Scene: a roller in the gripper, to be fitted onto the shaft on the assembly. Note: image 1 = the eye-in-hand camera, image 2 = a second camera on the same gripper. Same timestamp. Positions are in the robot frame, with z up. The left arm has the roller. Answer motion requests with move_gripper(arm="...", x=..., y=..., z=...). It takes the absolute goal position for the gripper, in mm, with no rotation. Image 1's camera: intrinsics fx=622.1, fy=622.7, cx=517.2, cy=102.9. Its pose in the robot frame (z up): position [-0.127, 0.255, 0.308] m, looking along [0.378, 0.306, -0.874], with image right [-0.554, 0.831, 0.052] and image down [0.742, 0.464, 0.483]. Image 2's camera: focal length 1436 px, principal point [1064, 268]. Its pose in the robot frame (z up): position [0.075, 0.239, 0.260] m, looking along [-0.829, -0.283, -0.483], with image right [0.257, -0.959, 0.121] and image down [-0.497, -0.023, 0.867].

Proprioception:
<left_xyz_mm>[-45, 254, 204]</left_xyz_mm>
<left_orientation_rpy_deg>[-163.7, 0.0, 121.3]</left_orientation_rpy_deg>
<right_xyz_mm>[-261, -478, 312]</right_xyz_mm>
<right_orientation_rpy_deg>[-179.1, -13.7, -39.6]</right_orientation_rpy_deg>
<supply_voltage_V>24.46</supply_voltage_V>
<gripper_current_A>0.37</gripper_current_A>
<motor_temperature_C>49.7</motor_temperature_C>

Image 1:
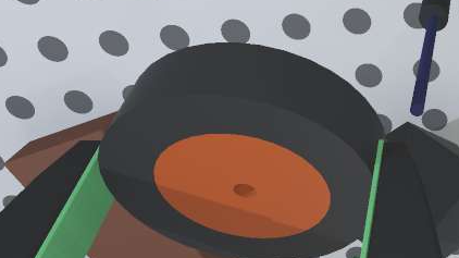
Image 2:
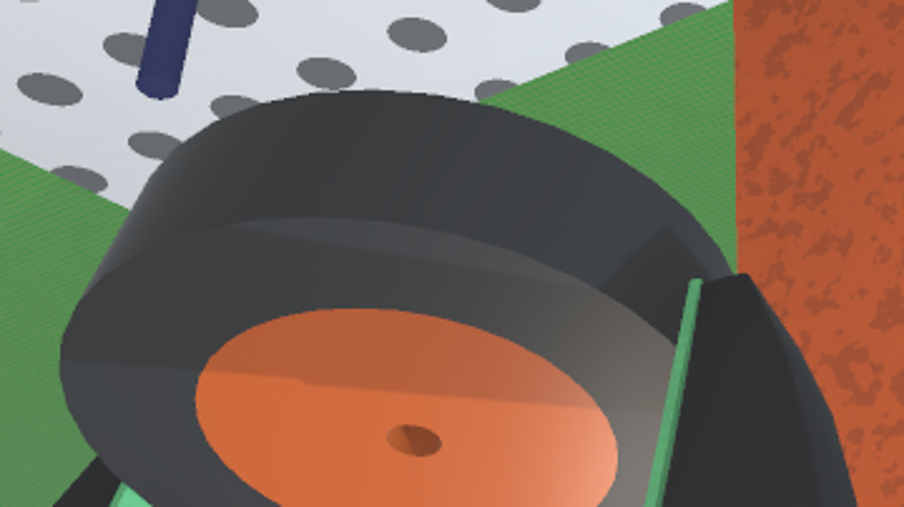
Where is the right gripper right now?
[-261, -478, 312]
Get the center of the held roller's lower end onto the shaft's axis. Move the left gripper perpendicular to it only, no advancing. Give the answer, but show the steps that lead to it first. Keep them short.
Now at [-45, 254, 204]
Move by [-7, 29, 0]
x: -45 - 7 = -52
y: 254 + 29 = 283
z: 204 + 0 = 204
Final answer: move_gripper(arm="left", x=-52, y=283, z=204)
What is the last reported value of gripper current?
0.37 A
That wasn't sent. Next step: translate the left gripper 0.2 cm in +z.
move_gripper(arm="left", x=-45, y=254, z=206)
